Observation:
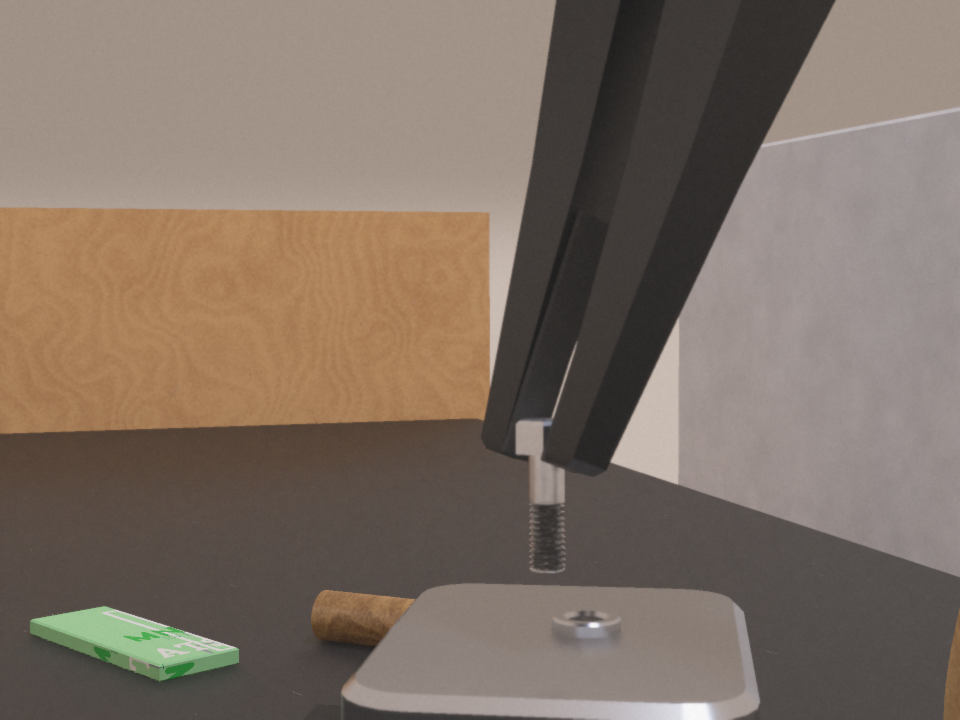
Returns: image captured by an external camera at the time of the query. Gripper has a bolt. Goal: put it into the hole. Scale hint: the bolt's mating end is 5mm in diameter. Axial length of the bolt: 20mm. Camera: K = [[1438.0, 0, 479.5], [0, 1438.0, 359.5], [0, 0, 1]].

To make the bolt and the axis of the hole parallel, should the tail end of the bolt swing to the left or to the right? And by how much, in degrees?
right, 1°
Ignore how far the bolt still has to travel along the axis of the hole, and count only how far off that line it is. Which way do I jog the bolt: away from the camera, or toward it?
away
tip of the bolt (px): (547, 570)
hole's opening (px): (586, 616)
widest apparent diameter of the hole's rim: 38 px
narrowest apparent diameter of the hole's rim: 9 px
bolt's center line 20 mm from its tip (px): (546, 423)
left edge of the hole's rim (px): (567, 615)
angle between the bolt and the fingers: 20°
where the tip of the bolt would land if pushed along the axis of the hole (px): (547, 630)
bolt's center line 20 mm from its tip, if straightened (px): (547, 423)
